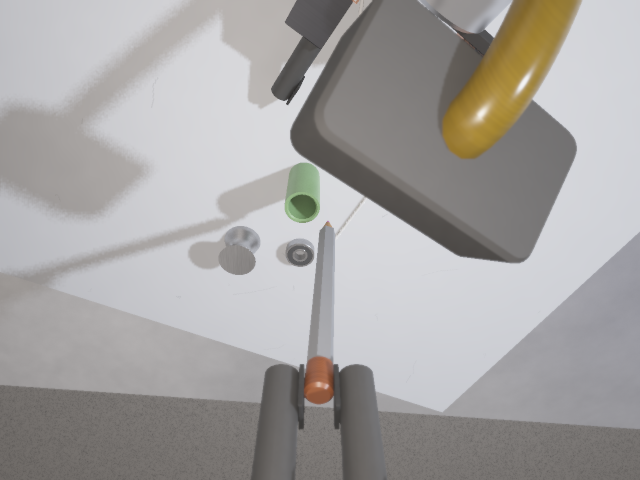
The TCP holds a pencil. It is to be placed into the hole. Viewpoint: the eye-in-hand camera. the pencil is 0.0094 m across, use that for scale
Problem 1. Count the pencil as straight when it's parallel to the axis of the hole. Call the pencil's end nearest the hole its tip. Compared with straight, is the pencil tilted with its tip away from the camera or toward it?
It's tilted with its tip away from the camera.
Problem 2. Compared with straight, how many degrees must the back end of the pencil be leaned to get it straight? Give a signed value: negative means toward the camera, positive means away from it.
+7°
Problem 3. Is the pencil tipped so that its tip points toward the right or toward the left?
Its tip points toward the right.
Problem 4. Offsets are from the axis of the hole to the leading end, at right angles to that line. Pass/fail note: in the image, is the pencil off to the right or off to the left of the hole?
Off to the right
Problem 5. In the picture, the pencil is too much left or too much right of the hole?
Too much right
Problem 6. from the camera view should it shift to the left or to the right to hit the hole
to the left
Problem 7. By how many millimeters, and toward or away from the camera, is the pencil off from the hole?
6 mm away from the camera.
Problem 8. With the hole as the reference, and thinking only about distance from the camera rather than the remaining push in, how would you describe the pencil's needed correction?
Closer to the camera
